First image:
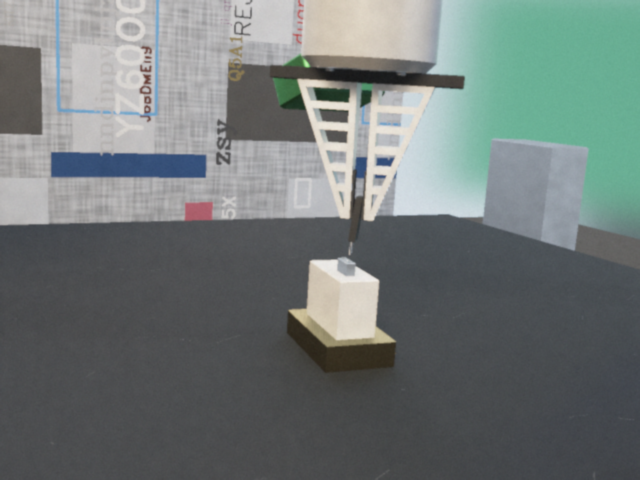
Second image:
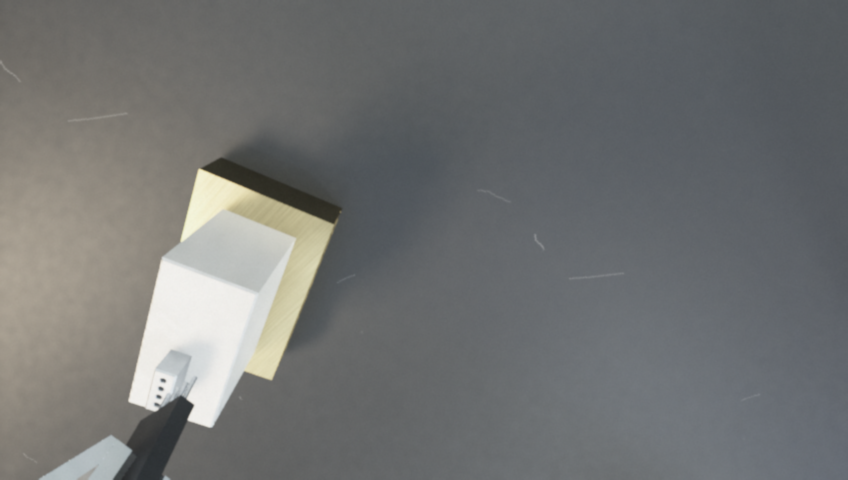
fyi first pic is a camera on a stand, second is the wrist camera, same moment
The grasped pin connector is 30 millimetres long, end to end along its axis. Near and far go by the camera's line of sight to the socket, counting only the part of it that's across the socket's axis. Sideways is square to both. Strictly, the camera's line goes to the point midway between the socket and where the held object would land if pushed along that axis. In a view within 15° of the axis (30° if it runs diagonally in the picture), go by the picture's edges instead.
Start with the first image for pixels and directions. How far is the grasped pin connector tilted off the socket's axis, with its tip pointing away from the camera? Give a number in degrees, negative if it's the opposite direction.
-2
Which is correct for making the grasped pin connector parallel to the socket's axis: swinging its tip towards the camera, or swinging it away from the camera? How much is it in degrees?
Away, 2°
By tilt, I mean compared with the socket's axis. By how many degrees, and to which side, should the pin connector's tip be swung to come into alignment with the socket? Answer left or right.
6 degrees, right
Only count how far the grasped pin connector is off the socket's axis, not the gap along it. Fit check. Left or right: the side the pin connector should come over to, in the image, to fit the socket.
Left
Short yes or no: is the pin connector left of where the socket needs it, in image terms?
No
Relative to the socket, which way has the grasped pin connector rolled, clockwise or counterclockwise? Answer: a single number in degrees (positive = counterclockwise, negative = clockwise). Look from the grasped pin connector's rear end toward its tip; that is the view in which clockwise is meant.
-31
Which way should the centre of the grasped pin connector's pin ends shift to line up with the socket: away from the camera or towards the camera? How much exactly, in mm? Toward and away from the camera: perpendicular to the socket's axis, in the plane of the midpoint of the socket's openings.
Towards, 8 mm
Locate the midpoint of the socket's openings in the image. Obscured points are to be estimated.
[346, 260]
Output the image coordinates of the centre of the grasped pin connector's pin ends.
[350, 253]
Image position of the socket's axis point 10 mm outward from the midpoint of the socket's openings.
[348, 240]
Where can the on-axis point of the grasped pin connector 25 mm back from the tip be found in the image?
[358, 205]
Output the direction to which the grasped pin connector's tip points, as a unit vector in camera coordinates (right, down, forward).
[-0.16, 0.97, 0.17]
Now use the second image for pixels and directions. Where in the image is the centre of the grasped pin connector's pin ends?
[181, 386]
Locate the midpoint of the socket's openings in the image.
[159, 393]
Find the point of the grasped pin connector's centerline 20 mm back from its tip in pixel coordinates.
[135, 473]
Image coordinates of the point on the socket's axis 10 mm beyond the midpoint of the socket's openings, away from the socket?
[131, 429]
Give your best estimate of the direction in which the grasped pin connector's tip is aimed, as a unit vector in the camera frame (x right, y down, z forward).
[-0.09, -0.46, 0.88]
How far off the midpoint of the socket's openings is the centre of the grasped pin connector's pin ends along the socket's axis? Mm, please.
2 mm
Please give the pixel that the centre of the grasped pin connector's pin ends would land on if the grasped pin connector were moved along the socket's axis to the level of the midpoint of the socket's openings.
[186, 379]
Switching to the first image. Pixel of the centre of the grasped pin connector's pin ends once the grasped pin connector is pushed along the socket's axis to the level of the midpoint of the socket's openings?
[350, 257]
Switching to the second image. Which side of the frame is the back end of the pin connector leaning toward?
Right
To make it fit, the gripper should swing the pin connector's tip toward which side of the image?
Right
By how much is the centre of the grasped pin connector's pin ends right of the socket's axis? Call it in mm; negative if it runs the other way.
3
